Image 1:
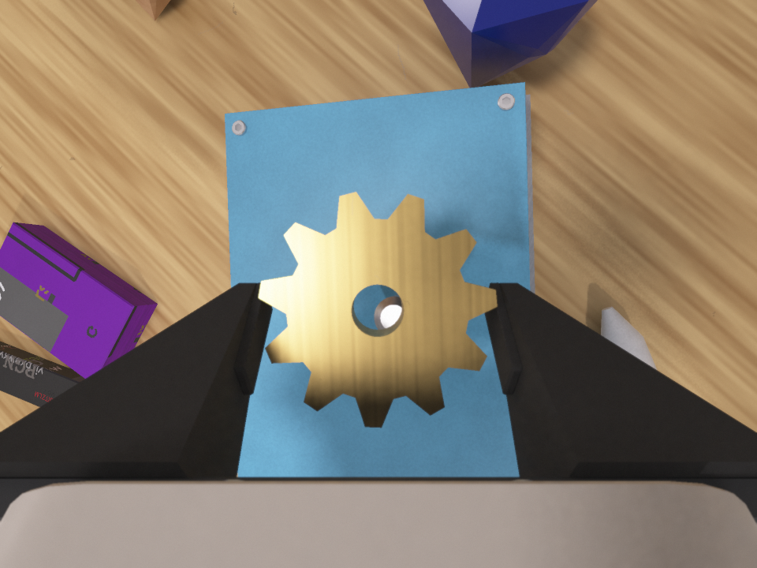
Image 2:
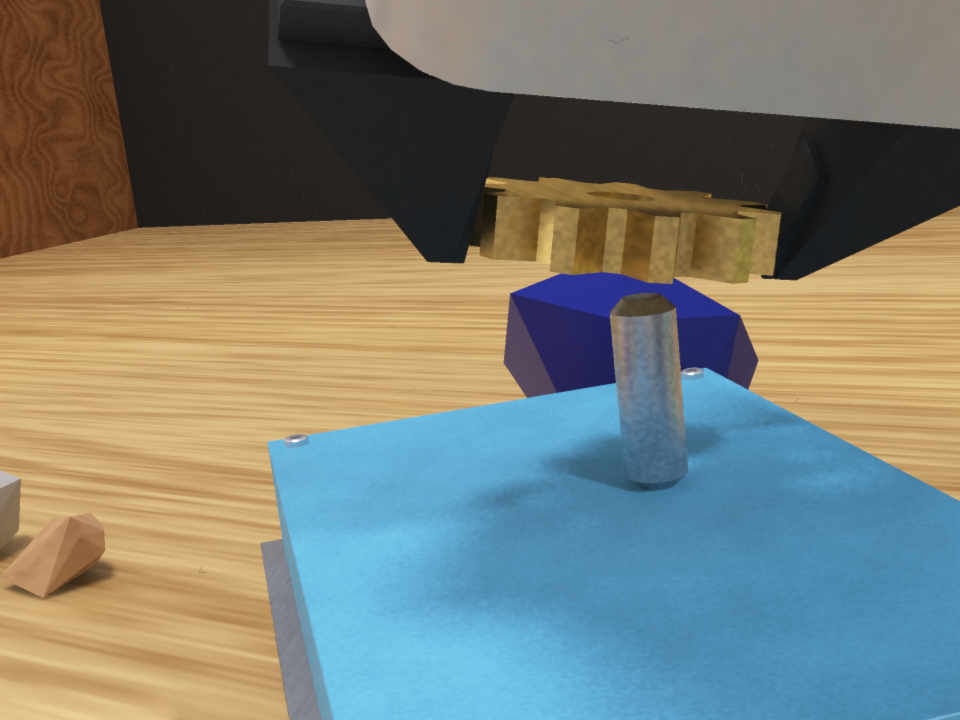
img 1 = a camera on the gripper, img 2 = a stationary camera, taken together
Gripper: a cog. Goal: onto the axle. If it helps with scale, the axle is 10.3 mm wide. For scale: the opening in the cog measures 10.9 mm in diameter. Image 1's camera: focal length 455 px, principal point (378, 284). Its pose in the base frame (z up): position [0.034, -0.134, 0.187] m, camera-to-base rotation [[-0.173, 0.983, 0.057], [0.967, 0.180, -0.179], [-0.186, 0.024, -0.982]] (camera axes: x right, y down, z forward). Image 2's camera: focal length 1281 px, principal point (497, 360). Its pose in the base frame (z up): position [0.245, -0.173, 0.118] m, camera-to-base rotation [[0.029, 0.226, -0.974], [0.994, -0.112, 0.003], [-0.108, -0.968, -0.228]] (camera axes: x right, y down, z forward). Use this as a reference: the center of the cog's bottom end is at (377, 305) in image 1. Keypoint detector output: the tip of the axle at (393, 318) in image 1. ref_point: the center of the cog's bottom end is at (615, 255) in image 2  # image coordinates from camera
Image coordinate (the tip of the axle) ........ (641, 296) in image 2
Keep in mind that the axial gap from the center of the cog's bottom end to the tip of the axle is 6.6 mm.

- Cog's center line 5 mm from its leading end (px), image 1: (377, 308)
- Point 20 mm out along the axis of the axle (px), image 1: (377, 328)
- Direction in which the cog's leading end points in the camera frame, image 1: [0.00, -0.06, 1.00]
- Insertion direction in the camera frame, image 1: [0.19, -0.02, 0.98]
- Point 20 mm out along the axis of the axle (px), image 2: (630, 169)
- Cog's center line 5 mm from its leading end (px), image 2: (618, 223)
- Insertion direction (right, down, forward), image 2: [0.11, 0.97, 0.23]
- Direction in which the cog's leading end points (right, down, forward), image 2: [-0.08, 0.97, 0.23]
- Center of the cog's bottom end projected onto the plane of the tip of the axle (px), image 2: (619, 295)
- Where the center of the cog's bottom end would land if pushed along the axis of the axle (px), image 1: (382, 303)
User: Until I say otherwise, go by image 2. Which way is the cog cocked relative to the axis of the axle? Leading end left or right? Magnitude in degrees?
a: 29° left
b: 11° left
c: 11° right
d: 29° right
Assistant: b
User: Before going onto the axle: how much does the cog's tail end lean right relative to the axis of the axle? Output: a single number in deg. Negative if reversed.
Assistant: 11
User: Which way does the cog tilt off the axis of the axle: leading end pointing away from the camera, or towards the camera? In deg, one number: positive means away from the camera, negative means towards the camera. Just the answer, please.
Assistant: -1
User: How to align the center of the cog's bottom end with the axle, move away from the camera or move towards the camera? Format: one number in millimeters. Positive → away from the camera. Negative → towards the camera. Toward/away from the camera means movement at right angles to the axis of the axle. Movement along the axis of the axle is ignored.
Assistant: -2.5
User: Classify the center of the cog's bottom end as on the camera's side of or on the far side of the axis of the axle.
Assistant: Far side
